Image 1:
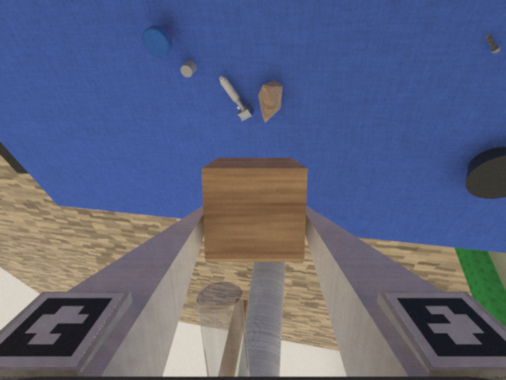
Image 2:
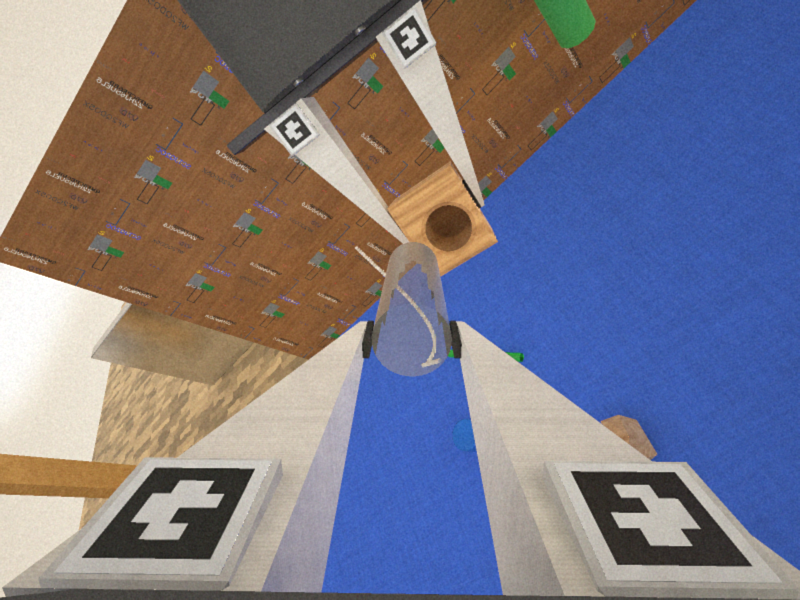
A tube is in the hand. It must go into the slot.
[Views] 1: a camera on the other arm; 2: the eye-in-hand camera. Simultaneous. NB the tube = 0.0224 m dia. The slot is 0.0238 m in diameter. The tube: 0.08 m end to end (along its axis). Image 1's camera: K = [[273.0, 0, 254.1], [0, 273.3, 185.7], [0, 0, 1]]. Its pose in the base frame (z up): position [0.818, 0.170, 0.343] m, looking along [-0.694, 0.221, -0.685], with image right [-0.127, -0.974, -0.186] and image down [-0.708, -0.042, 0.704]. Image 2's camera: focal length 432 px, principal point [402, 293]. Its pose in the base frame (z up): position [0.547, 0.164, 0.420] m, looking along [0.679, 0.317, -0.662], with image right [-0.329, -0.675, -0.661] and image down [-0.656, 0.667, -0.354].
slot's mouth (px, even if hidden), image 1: [258, 239]
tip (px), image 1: [219, 293]
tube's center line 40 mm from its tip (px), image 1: [227, 360]
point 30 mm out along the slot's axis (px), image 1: [257, 296]
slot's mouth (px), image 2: [448, 229]
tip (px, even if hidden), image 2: [413, 265]
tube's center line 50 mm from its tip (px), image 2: [412, 303]
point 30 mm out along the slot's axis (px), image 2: [448, 243]
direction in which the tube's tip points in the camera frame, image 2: [0.03, -0.32, 0.95]
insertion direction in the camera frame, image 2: [0.10, -0.34, 0.93]
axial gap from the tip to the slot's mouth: 28.6 mm
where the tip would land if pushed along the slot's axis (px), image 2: [417, 250]
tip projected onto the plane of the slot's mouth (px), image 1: [218, 239]

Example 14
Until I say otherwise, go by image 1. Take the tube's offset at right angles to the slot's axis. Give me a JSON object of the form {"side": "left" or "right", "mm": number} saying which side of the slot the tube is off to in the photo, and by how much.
{"side": "left", "mm": 19.1}

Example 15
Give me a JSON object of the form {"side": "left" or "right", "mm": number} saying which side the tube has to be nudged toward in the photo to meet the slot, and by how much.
{"side": "right", "mm": 19.1}

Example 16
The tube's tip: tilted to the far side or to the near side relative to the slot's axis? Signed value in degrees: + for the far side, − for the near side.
-1

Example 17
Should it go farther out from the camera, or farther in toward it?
Farther in toward the camera, 1.6 mm.

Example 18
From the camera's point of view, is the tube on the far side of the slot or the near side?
The far side

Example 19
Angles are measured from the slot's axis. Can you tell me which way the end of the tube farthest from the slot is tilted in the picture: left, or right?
Right

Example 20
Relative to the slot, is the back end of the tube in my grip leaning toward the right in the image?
Yes
